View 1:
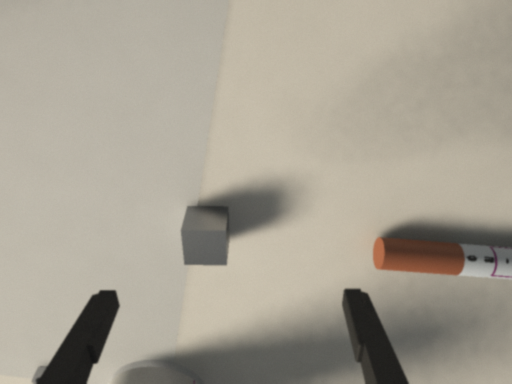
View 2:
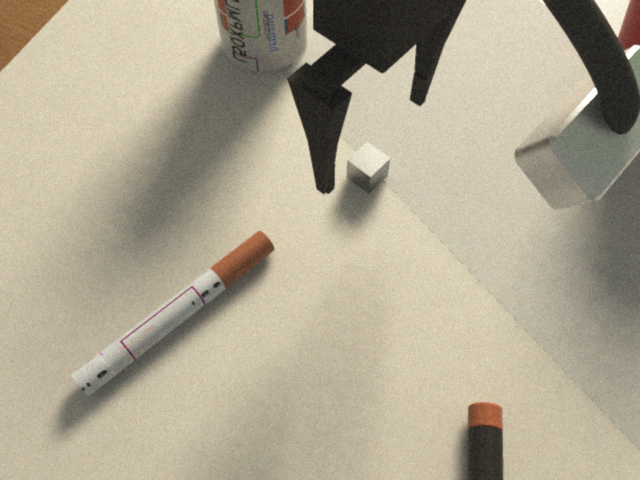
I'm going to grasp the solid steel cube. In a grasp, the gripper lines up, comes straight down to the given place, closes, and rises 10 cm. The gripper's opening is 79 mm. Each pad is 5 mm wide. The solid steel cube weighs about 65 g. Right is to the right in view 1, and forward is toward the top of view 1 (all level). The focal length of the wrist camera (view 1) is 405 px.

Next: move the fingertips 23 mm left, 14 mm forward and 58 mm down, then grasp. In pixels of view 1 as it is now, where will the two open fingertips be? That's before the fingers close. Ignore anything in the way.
(100, 183) and (273, 182)

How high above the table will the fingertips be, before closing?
6 mm

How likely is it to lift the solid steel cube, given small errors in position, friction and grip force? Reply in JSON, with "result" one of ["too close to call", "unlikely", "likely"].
{"result": "unlikely"}

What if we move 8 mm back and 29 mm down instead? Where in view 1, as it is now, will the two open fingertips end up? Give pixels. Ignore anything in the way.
(142, 261) and (327, 260)
